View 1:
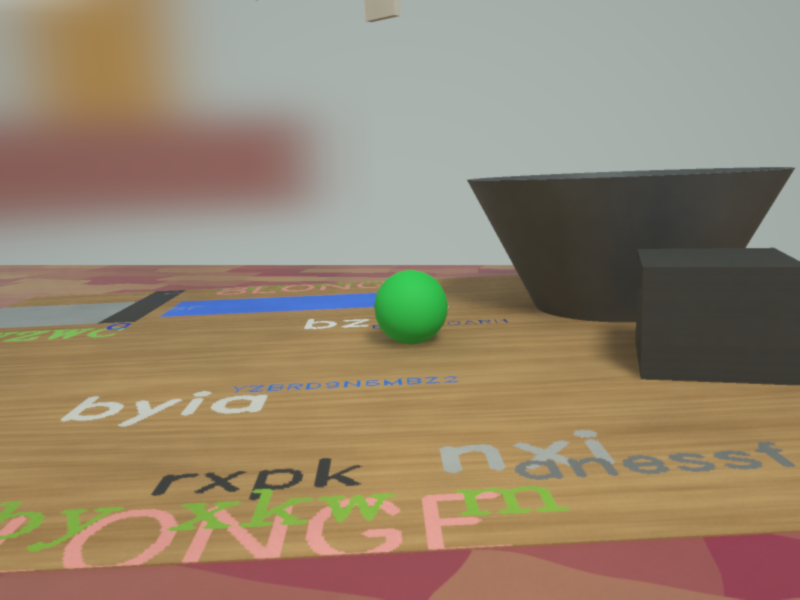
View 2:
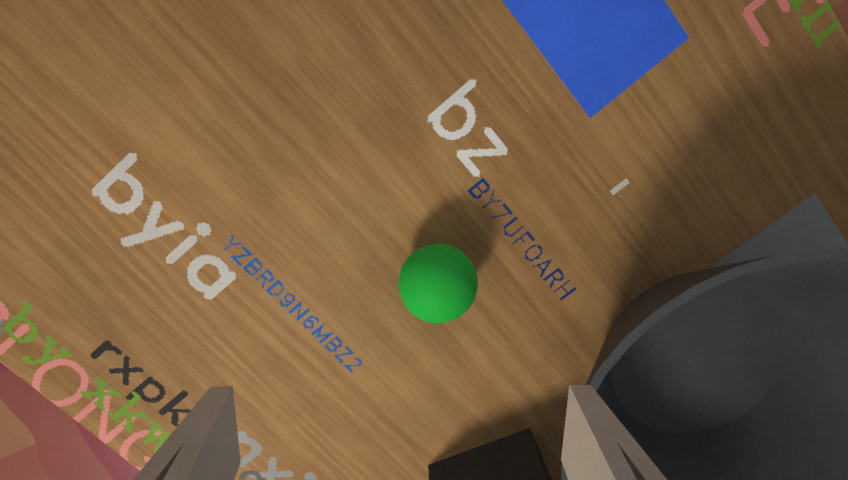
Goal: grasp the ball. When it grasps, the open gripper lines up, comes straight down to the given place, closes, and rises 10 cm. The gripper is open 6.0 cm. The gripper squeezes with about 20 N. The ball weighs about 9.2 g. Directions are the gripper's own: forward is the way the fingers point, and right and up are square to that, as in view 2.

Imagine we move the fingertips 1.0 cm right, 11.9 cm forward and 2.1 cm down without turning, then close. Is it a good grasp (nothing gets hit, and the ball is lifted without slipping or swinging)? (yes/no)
yes

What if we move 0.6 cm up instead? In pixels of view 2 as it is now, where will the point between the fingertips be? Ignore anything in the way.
[402, 395]
